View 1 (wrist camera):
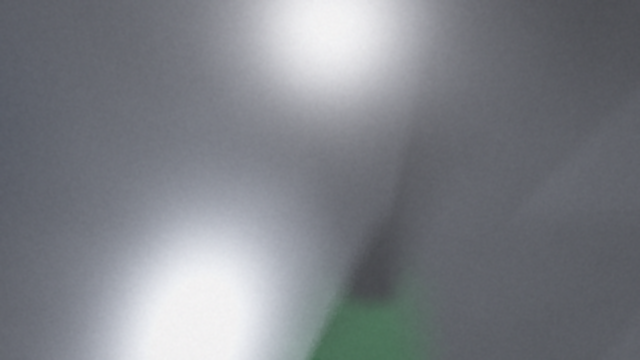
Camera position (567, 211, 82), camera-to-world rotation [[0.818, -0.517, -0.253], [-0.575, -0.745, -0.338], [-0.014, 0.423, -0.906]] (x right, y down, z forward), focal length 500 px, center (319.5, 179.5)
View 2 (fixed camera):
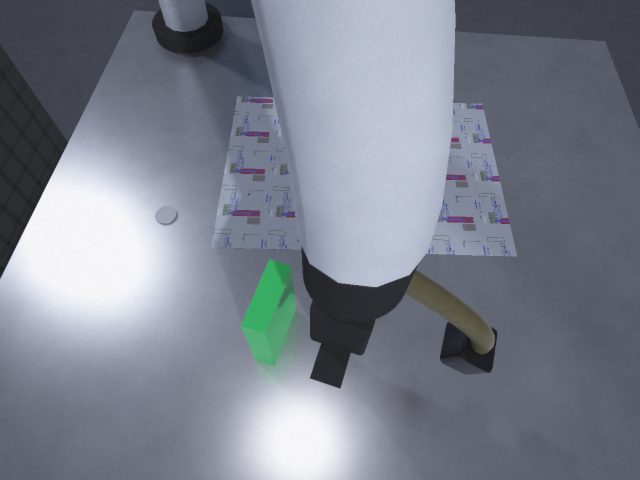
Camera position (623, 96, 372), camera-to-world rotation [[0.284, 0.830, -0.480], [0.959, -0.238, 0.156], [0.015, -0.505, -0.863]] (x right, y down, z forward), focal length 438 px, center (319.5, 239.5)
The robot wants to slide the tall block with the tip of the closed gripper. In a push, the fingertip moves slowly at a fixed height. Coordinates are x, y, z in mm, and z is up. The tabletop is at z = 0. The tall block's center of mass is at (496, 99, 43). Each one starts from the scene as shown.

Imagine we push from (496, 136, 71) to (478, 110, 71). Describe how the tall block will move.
It starts to tip over.

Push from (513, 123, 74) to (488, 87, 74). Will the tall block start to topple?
Yes.
